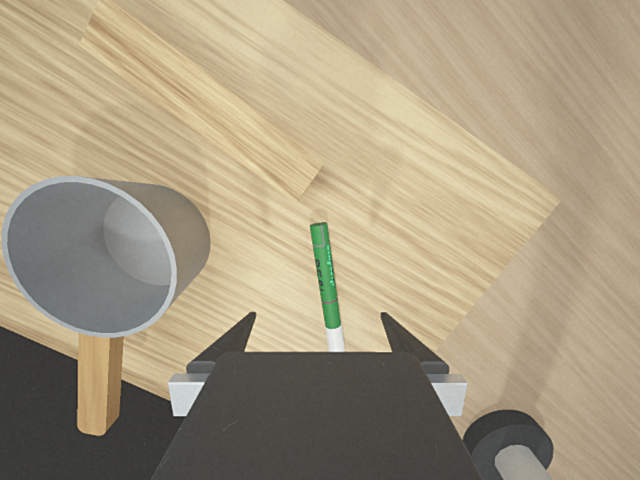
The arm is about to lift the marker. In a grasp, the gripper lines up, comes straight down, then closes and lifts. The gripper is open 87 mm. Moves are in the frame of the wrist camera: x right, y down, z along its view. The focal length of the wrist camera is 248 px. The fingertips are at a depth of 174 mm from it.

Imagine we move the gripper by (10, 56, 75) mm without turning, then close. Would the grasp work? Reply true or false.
true

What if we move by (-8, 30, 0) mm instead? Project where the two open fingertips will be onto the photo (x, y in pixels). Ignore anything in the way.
(244, 357) and (368, 357)

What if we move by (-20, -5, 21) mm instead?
(237, 300) and (348, 301)
